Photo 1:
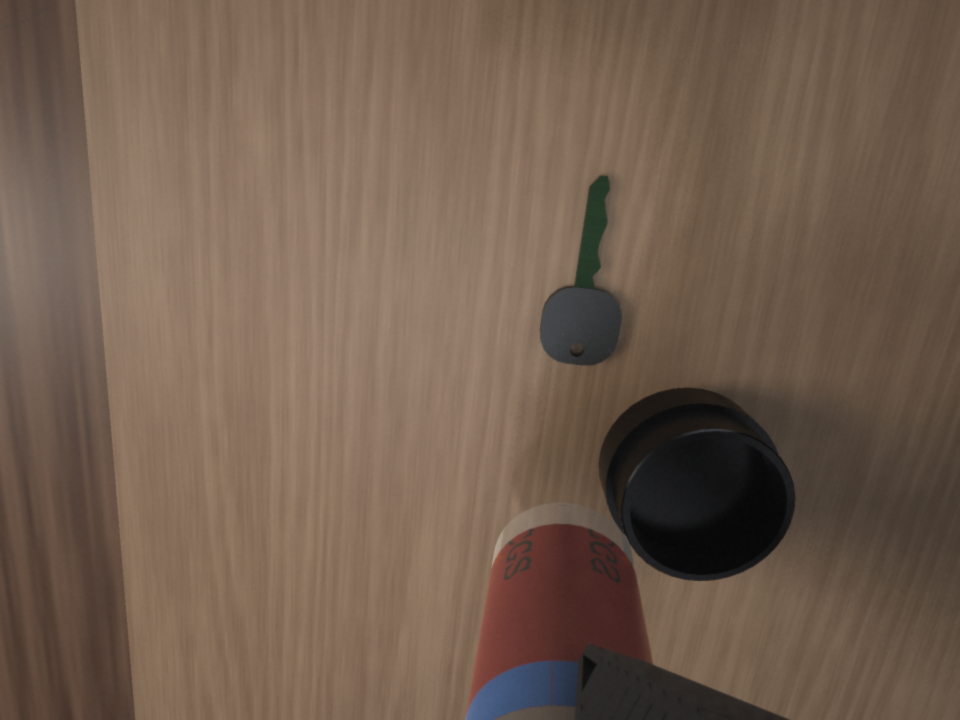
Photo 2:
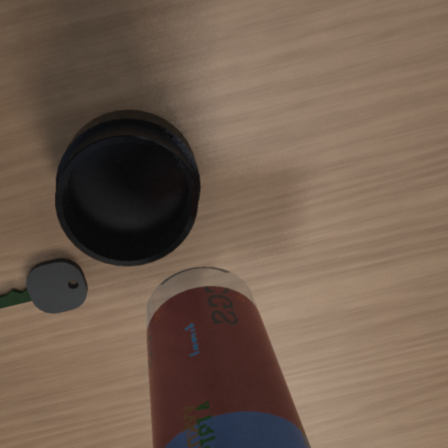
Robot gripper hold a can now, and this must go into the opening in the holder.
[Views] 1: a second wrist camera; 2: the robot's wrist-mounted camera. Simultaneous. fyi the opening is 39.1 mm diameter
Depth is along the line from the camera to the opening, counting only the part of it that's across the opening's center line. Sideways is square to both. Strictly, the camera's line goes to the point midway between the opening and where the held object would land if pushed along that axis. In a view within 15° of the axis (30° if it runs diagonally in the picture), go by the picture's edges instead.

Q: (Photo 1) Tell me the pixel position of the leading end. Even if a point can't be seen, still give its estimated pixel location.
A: (562, 558)

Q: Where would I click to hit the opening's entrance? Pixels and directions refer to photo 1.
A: (707, 508)

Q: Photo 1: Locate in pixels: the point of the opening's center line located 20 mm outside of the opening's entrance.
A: (737, 555)

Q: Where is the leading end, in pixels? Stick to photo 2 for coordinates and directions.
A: (199, 307)

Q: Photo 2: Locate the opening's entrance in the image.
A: (127, 204)

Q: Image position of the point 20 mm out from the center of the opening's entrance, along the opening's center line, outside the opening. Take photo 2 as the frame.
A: (124, 235)

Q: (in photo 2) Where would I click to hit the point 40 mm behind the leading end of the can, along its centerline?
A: (224, 423)

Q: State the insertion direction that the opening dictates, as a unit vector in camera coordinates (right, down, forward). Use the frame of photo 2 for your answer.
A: [-0.05, -0.33, 0.94]

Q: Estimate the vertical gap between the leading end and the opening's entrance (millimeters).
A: 9 mm

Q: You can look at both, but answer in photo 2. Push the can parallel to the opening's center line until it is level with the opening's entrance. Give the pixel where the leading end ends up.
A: (196, 291)

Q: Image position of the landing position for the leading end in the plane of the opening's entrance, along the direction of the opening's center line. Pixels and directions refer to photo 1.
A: (559, 539)

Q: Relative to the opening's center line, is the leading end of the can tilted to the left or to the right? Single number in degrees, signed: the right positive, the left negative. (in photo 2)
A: -2.2

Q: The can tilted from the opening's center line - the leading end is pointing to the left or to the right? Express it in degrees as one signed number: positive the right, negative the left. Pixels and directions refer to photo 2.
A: -2.2

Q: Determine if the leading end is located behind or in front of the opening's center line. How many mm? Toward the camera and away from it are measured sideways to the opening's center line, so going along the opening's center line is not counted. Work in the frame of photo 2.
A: Behind, 33 mm

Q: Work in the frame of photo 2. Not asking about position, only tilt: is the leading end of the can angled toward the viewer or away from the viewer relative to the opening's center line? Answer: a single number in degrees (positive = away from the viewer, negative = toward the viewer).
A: -4.6
